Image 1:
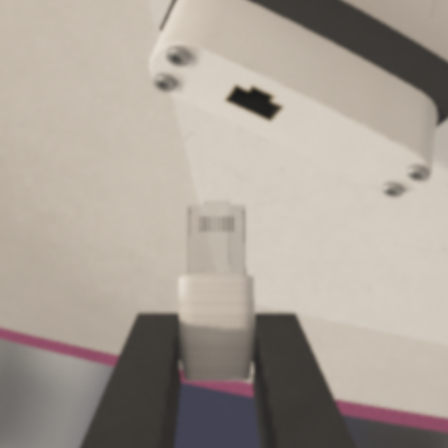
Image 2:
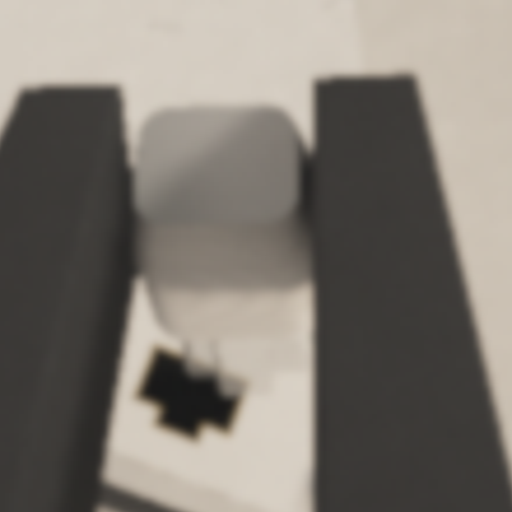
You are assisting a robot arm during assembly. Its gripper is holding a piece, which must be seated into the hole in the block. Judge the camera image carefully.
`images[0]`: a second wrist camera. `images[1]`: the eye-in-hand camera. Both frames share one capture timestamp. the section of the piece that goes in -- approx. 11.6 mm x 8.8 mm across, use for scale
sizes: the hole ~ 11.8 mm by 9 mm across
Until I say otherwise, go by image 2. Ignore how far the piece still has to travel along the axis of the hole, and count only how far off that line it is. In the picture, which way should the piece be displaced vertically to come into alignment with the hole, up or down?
Up

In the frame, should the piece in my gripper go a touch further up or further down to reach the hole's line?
up

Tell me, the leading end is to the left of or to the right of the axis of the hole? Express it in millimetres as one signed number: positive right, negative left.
0.9

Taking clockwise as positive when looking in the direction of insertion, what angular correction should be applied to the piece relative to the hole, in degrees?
19°

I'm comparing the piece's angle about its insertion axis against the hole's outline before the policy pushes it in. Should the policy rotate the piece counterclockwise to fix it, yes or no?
No.

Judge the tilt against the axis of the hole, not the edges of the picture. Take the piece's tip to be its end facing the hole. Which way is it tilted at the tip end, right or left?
right

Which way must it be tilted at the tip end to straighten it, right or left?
left

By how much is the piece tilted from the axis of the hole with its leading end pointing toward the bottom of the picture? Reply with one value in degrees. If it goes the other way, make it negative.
10

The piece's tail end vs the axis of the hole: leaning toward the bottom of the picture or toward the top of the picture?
Up
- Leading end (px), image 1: (216, 208)
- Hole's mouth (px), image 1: (253, 103)
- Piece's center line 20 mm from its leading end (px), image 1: (216, 303)
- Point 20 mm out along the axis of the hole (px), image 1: (232, 172)
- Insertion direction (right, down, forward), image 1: [0.26, -0.90, 0.36]
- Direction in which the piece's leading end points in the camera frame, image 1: [0.00, -0.98, 0.21]
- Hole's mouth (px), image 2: (192, 390)
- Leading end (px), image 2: (248, 344)
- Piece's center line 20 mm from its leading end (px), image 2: (232, 253)
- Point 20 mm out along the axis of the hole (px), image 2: (221, 353)
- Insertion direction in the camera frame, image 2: [-0.24, 0.45, 0.86]
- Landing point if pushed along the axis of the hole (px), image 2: (199, 402)
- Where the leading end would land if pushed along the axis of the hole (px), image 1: (250, 98)

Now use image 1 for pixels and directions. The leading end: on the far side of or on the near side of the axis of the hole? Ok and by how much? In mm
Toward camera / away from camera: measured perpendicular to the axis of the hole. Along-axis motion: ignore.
1.4 mm to the near side

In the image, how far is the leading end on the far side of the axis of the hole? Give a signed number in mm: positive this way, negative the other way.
-1.4

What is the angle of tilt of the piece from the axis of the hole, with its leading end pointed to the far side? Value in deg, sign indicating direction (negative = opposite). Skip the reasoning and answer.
-8

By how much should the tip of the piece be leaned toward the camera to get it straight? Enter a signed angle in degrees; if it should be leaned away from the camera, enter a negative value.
-8°
